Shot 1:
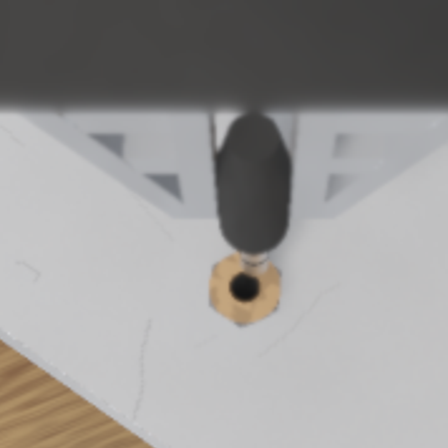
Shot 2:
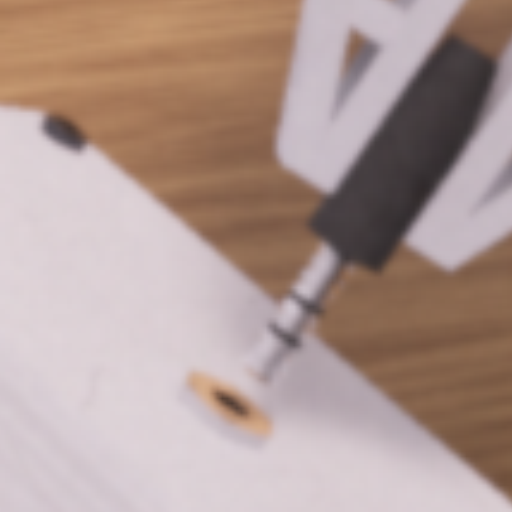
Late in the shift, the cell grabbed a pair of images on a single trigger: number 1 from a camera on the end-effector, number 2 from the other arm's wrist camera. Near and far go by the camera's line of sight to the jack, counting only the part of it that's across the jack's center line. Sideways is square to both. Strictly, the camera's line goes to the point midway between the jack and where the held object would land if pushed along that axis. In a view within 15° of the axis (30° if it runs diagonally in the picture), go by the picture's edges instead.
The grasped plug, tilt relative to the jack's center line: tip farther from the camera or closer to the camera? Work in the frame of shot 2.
closer
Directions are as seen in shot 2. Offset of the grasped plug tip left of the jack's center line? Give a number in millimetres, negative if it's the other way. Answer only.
-0.7
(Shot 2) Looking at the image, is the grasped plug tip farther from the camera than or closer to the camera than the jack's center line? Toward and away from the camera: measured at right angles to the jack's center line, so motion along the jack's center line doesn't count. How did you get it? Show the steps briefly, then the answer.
Shot 2: tip at [257, 376], jack at [230, 403]
Shot 1: tip at [254, 264], jack at [244, 287]
Let g be the gap along the axis, d the offset away from shot 2's camera, and s the offset to the right in shot 2
s ≈ 0.7 mm
In shot 2 it looks 3.4 mm out along the axis: 0.95 g + 0.31 d = 3.4
In shot 1 it looks 2.6 mm out along the axis: 0.21 g + 0.9 d - 0.37 s = 2.6
Solving: g = 2.8 mm, d = 2.5 mm
So: farther
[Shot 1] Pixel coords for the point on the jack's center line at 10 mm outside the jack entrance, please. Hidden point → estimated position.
[241, 269]
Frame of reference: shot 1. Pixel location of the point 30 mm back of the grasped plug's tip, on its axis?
[253, 160]
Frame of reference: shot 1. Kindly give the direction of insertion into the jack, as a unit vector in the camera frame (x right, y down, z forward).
[0.03, 0.12, 0.99]
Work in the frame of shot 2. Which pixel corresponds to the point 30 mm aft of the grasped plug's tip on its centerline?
[442, 100]
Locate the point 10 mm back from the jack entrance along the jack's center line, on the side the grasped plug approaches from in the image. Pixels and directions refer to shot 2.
[289, 314]
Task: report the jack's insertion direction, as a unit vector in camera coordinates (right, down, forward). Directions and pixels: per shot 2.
[-0.50, 0.82, 0.27]
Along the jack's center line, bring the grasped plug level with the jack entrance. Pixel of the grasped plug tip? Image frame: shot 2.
[241, 400]
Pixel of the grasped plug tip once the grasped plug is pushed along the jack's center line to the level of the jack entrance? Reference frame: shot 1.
[254, 269]
